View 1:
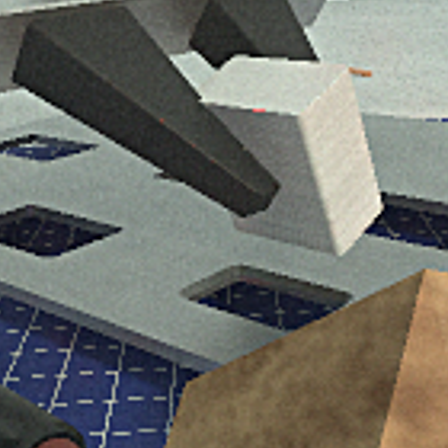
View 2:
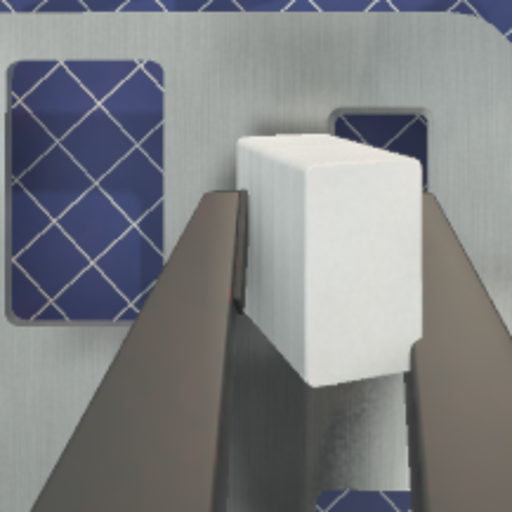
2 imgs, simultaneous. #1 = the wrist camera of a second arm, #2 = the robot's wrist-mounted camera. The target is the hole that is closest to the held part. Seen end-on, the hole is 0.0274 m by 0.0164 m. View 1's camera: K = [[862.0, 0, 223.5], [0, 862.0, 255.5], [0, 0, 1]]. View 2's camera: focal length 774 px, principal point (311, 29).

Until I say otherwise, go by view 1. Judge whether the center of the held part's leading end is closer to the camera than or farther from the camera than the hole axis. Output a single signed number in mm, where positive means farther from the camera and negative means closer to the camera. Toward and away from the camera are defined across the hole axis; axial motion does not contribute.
14
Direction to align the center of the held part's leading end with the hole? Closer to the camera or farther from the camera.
Closer
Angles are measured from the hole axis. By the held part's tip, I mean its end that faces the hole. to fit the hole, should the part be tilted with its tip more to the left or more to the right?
left
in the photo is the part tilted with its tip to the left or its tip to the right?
right
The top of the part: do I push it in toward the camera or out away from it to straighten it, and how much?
Out away from the camera, 17 degrees
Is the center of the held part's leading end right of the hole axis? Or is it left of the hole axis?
Right
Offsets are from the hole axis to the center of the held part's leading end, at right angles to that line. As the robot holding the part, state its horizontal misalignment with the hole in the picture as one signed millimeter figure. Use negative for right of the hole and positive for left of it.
-9 mm
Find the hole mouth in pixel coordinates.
(263, 294)
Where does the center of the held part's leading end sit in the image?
(307, 218)
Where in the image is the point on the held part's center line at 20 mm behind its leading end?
(281, 135)
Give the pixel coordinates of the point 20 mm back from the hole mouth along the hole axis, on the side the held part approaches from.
(257, 193)
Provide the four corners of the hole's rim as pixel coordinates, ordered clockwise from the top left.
(181, 293), (237, 266), (349, 296), (294, 329)
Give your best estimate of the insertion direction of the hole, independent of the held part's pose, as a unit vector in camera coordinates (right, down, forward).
[0.07, 0.93, 0.36]
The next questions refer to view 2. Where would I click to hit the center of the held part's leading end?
(283, 218)
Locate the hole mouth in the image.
(382, 193)
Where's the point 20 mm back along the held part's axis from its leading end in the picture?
(331, 248)
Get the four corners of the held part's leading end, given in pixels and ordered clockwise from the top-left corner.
(236, 137), (328, 133), (329, 295), (236, 307)
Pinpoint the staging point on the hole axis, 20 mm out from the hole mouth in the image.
(393, 221)
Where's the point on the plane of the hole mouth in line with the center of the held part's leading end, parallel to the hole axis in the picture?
(286, 204)
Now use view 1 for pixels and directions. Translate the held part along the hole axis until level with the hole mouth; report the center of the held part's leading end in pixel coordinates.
(308, 264)
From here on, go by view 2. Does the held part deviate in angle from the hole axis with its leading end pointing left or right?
Left
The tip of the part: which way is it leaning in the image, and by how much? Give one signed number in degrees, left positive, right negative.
22°
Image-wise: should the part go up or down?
Up
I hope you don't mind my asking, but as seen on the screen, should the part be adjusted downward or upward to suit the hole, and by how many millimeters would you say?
Upward, 2 mm
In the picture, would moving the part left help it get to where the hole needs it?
No
